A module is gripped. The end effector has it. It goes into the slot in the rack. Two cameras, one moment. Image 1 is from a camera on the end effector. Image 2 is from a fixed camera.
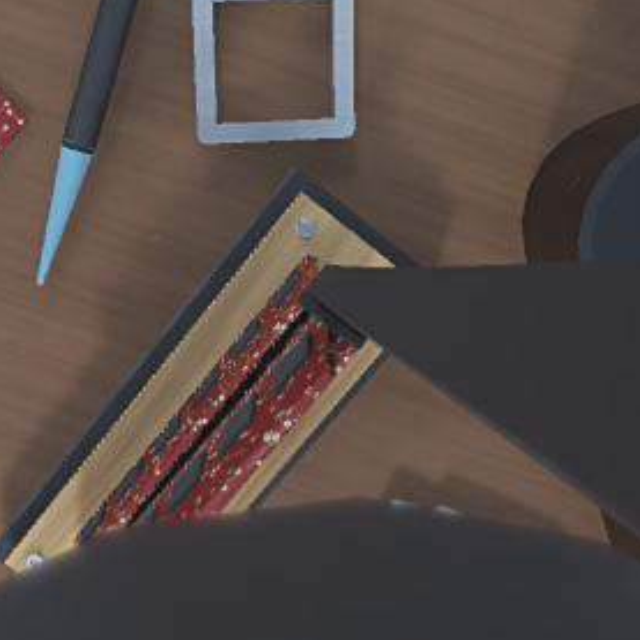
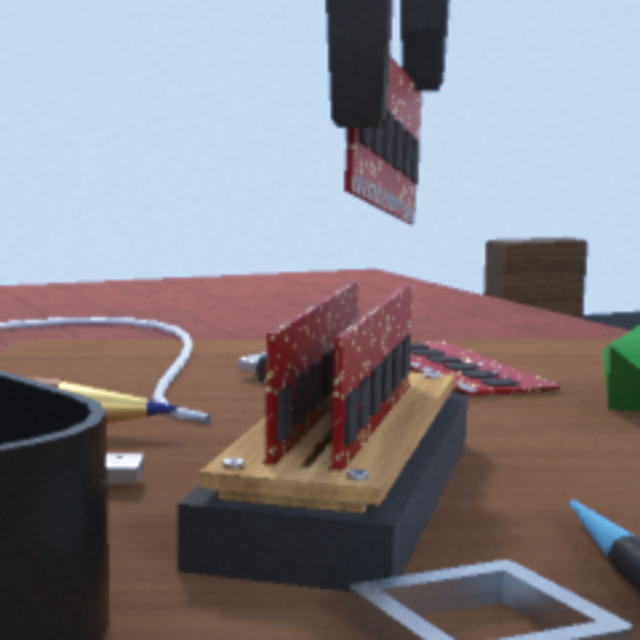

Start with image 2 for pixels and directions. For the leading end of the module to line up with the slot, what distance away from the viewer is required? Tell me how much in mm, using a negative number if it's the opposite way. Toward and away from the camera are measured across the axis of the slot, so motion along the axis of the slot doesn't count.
2
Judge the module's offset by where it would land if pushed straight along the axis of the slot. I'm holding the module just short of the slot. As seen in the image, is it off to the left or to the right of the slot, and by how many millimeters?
To the right, 7 mm
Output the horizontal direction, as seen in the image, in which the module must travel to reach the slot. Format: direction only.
left
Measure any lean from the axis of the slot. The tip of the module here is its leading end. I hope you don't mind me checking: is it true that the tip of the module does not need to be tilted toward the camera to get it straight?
Yes
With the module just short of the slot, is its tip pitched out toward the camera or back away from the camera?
Out toward the camera
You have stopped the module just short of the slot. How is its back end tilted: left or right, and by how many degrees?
Right, 1.7°
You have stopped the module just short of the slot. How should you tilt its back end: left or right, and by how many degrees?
Left, 1.7°
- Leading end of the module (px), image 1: (178, 478)
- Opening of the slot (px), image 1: (214, 424)
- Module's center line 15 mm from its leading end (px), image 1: (165, 518)
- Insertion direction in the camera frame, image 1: [0.06, -0.22, 0.97]
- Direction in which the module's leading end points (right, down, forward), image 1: [0.15, -0.33, 0.93]
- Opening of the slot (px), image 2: (345, 418)
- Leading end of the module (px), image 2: (384, 210)
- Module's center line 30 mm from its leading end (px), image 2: (392, 75)
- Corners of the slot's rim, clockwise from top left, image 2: (374, 383), (382, 383), (308, 465), (298, 464)
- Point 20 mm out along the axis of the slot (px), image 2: (348, 335)
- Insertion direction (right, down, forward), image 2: [0.00, 0.97, 0.23]
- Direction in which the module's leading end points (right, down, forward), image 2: [-0.05, 1.00, 0.09]
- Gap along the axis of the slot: 49 mm
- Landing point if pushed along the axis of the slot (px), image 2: (377, 421)
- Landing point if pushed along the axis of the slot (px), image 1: (189, 404)
